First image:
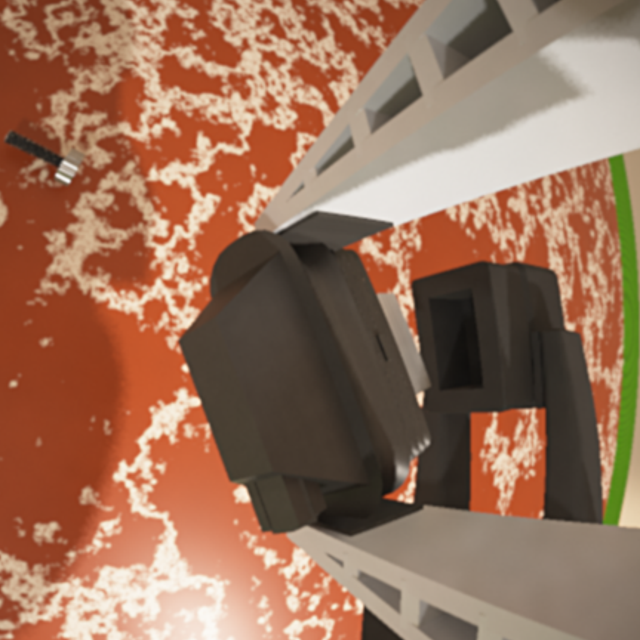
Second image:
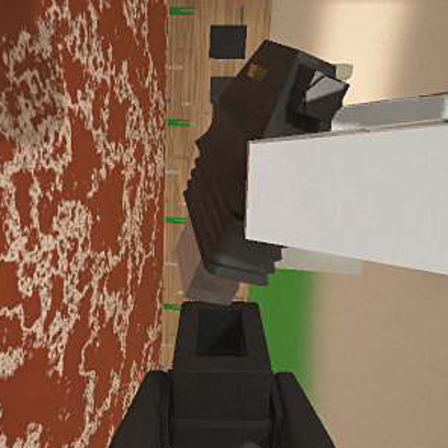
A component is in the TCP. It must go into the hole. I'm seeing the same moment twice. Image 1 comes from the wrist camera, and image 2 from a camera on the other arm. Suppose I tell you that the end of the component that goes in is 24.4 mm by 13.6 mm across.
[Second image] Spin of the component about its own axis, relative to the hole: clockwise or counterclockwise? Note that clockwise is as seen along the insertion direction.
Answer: Counterclockwise
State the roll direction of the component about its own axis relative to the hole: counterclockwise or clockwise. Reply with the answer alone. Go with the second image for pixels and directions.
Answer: Counterclockwise
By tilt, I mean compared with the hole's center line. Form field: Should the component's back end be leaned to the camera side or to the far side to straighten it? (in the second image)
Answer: The back end should be leaned 7° to the far side.
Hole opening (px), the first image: (455, 341)
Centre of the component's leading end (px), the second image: (199, 277)
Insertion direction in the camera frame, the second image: [0.01, 0.92, 0.39]
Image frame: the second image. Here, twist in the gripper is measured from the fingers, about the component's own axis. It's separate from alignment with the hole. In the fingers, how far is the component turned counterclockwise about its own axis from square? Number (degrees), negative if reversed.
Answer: 14
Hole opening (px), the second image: (220, 330)
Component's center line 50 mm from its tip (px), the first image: (280, 384)
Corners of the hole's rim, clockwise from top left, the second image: (198, 309), (241, 310), (247, 356), (195, 356)
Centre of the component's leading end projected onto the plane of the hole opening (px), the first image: (437, 345)
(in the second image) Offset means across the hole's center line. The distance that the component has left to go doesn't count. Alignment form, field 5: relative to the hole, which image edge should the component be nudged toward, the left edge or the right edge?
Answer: Right edge
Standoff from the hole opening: 19.3 mm
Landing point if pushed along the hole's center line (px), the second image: (200, 331)
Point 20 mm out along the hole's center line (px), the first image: (409, 343)
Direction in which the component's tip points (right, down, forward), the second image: [-0.34, 0.81, 0.47]
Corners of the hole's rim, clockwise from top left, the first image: (428, 298), (471, 287), (483, 388), (439, 390)
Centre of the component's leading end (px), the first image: (392, 348)
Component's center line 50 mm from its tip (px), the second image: (269, 115)
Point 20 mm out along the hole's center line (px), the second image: (221, 275)
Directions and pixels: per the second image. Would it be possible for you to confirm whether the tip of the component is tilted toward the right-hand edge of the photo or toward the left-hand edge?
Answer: It is tilted toward the left-hand edge.
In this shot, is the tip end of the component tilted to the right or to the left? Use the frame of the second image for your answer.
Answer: It's tilted to the left.
